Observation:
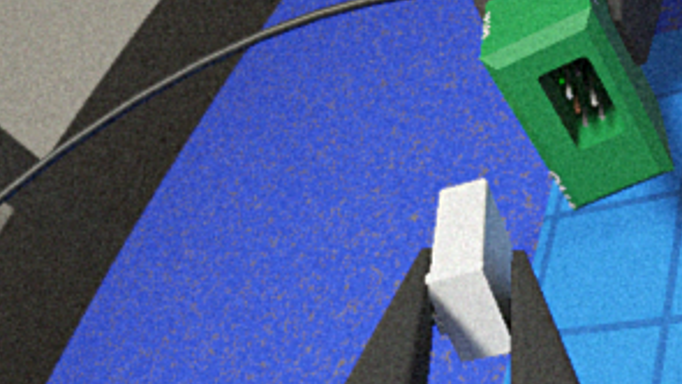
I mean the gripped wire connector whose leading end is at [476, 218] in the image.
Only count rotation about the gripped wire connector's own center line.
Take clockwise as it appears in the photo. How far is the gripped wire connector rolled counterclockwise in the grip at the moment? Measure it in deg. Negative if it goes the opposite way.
19
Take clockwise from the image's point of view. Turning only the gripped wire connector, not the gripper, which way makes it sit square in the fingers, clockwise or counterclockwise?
clockwise
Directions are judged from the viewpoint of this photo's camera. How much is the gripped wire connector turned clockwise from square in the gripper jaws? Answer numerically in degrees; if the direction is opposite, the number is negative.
-19
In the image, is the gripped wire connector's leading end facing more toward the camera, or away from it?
away
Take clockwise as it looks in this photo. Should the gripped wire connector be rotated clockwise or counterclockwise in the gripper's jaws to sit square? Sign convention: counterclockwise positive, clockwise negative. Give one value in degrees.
-19
